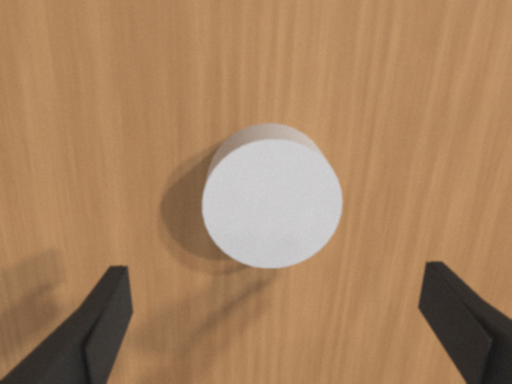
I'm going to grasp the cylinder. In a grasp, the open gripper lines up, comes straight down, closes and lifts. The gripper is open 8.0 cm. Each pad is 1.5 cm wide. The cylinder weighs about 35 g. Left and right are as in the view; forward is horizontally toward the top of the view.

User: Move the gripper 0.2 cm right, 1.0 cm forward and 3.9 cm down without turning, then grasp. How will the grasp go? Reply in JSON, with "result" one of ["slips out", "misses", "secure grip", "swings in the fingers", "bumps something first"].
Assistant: {"result": "secure grip"}

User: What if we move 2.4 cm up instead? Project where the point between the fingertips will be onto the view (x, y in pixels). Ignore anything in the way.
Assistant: (287, 349)

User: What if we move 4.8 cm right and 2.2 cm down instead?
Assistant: (419, 245)

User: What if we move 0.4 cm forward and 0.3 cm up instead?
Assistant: (279, 279)

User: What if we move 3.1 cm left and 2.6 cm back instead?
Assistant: (171, 365)
